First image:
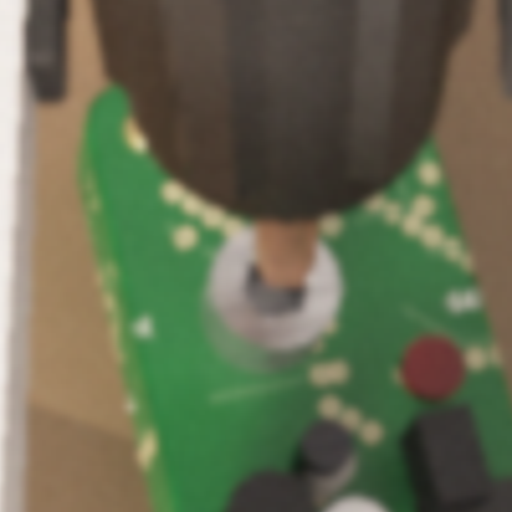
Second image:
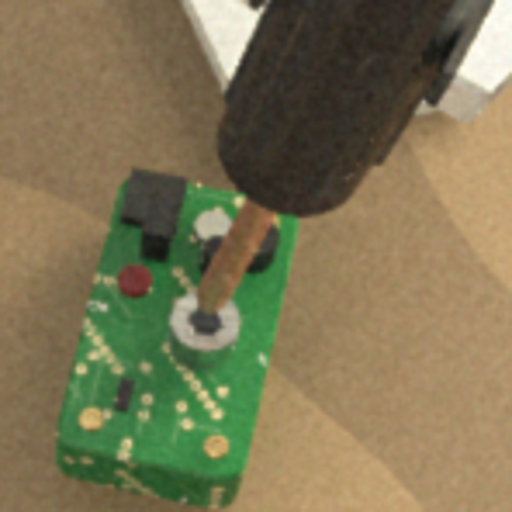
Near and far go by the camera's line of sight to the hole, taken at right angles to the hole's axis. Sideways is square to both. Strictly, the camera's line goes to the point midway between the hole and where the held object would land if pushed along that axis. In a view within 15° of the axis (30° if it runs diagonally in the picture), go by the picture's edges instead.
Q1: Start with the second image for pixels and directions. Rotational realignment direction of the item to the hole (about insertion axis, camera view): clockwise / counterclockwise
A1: counterclockwise
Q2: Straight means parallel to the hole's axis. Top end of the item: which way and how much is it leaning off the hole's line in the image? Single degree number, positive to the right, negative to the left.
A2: 9°
